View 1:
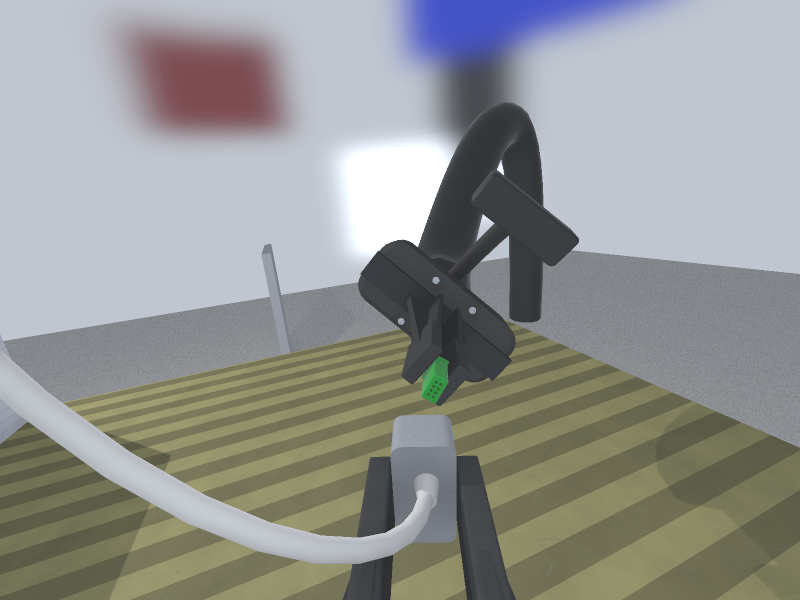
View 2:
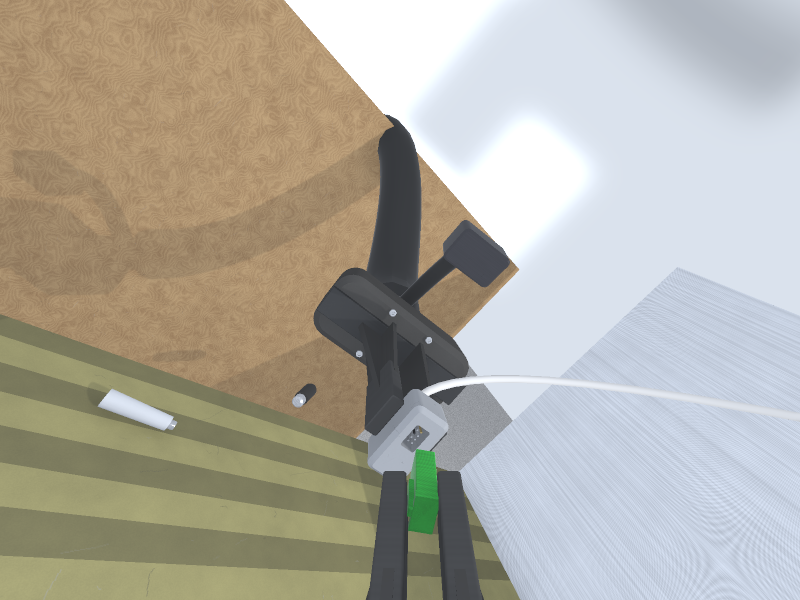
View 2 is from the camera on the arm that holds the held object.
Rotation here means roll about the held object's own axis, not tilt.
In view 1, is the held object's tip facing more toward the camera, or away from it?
Toward

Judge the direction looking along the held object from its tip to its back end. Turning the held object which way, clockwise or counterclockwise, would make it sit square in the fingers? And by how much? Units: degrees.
Clockwise, 12°

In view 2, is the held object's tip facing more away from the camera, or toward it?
Away
